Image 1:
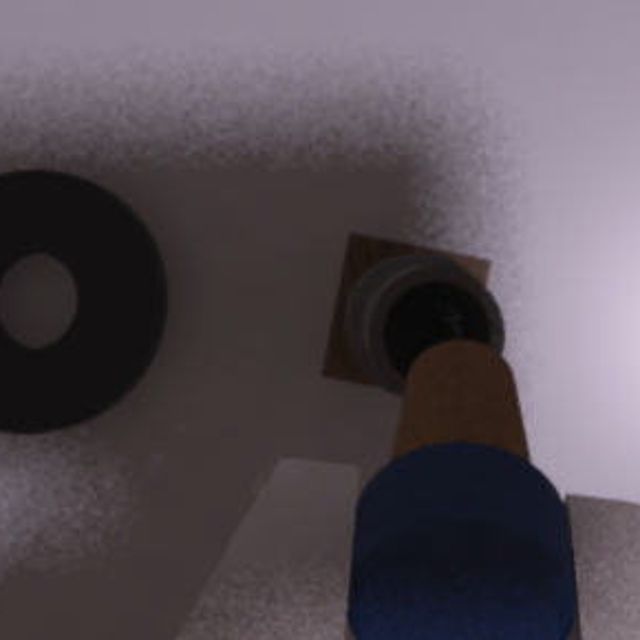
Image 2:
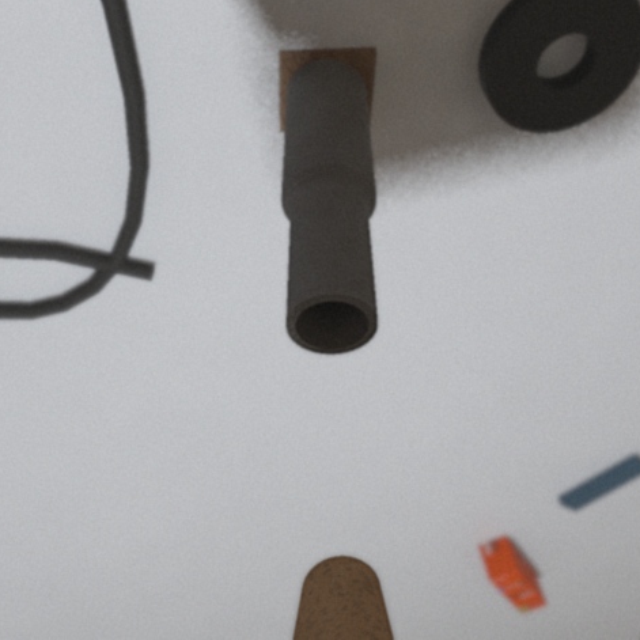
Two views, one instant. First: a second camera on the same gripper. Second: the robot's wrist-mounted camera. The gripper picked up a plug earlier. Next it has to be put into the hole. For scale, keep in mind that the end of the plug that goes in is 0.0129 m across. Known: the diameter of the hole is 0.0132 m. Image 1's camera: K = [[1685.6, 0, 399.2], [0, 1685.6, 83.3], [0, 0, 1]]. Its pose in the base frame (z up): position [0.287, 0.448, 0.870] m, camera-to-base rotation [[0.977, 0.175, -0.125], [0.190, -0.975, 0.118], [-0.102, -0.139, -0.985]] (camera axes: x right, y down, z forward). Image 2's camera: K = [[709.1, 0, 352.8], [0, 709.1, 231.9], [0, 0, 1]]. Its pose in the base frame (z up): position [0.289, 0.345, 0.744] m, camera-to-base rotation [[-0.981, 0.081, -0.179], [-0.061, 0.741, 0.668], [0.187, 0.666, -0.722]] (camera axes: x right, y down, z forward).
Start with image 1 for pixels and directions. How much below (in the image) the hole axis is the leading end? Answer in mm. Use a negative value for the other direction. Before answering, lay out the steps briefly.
Leading end at [461, 385], hole at [437, 335]
Gap along the axis ≈ 46.7 mm
Pushed straight in, it lands at [431, 360]
Its miss has a component of 25.1 px down in the image
Scale that way ≈ 8.29 px/mm
Offset = 25.1 / 8.29 = 3.0 mm
So: 3.0
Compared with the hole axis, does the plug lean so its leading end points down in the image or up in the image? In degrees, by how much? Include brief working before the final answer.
Leading end at [461, 385]
30 mm back along its center line: [460, 611]
If it were straight, that would be at [491, 411]
The difference has a component of 207.6 px down in the image
At about 13.18 px/mm, that's 207.6 / 13.18 = 15.8 mm
Its back end leans asin(15.8 / 30) = 32° that way, so its leading end points up in the image
So: 32 degrees up
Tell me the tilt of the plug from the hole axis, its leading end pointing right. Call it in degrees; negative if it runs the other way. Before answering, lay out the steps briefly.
Leading end at [461, 385]
30 mm back along its center line: [460, 611]
If it were straight, that would be at [491, 411]
The difference has a component of 27.6 px left
At about 12.86 px/mm, that's 27.6 / 12.86 = 2.1 mm
Its back end leans asin(2.1 / 30) = 4° that way, so its leading end points right
So: 4
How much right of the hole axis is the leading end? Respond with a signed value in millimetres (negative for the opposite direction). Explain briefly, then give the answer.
Leading end at [461, 385], hole at [437, 335]
Gap along the axis ≈ 46.7 mm
Pushed straight in, it lands at [431, 360]
Its miss has a component of 6.1 px left
Scale that way ≈ 8.18 px/mm
Offset = 6.1 / 8.18 = 0.7 mm
So: -0.7
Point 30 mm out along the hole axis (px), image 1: [455, 345]
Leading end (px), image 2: [341, 591]
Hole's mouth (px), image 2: [332, 325]
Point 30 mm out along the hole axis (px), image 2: [336, 481]
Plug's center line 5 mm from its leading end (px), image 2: [342, 619]
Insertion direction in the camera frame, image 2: [-0.04, -0.67, 0.74]
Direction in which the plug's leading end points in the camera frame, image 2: [-0.04, -0.18, 0.98]
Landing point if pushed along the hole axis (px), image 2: [333, 314]
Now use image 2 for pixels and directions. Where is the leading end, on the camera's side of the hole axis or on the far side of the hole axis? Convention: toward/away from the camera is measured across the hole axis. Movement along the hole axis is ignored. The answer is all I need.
Camera's side
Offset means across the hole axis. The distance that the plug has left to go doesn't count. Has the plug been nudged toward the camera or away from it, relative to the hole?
Toward it
